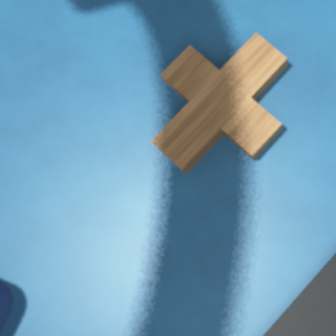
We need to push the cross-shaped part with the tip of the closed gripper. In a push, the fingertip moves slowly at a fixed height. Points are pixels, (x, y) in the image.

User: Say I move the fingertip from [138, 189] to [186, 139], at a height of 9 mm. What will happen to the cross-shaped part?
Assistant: It slides along with almost no turn.
